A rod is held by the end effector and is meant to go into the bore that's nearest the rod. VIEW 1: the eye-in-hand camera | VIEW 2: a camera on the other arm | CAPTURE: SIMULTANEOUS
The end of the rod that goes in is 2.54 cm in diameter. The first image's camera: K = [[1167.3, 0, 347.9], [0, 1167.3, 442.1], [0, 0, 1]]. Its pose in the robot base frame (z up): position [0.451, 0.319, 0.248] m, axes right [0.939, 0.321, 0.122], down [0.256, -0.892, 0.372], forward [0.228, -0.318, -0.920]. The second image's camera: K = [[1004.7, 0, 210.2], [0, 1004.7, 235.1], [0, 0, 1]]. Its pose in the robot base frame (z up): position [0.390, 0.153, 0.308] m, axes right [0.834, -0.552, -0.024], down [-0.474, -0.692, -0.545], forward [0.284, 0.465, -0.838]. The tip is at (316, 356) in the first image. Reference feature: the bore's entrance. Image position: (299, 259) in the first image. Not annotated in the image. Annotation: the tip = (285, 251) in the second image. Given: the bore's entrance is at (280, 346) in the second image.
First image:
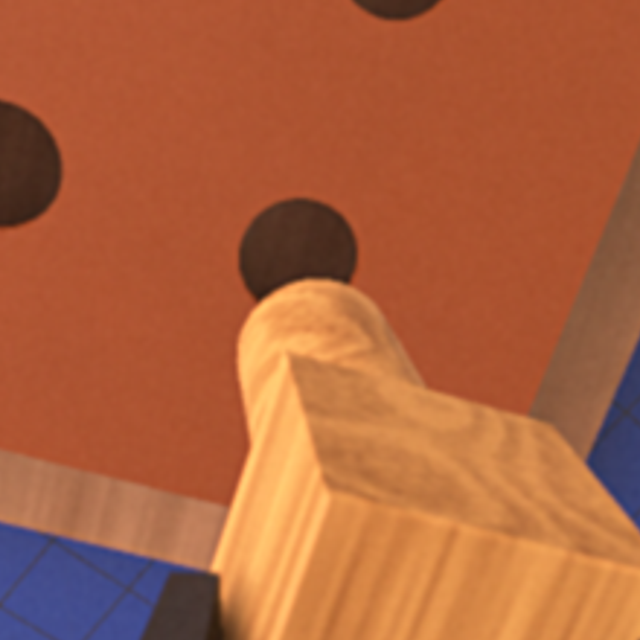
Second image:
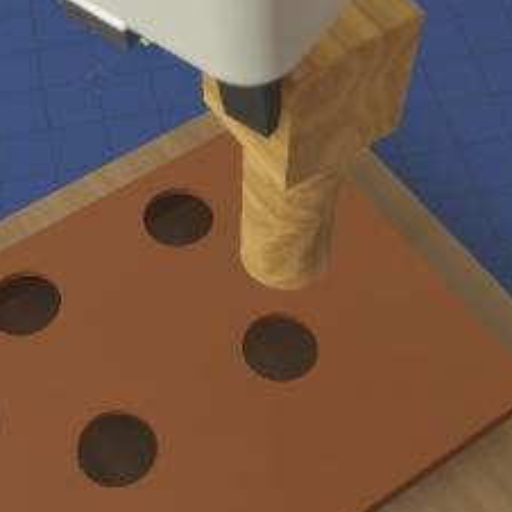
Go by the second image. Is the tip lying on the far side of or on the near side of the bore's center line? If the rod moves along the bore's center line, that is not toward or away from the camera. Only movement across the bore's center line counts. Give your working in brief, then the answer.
The second image: tip at (285, 251), bore at (280, 346)
The first image: tip at (316, 356), bore at (299, 259)
Let g be the gap along the axis, d the offset away from the second image's camera, and s the offset to the right in the second image
s ≈ -0.6 mm
In the second image it looks 26.7 mm out along the axis: 0.45 g + 0.89 d = 26.7
In the first image it looks -2.9 mm across the axis (right is positive): 0.98 d + 0.22 s = -2.9
Solving: g = 64.9 mm, d = -2.8 mm
=> near side

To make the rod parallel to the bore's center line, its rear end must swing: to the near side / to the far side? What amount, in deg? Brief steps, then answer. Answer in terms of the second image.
If it were straight, the rod would be seen about 32° from end-on
It's seen about 33° from end-on
Its rear end leans 33 - 32 = 1° to the far side, so its tip points to the near side
=> near side, 1°

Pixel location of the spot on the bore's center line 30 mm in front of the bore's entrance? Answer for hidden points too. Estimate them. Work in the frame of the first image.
(312, 295)

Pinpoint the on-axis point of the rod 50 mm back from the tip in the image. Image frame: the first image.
(362, 483)

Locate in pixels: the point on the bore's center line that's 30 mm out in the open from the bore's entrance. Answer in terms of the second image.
(283, 303)

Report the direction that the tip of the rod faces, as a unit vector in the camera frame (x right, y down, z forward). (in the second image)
[0.01, 0.55, 0.83]

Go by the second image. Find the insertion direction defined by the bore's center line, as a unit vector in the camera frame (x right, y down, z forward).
[0.02, 0.54, 0.84]

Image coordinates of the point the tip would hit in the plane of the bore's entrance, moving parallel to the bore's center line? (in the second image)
(278, 353)

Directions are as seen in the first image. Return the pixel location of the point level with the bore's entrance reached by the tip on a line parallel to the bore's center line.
(286, 264)

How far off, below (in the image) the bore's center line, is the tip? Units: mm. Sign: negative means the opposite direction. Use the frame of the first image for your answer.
0.9
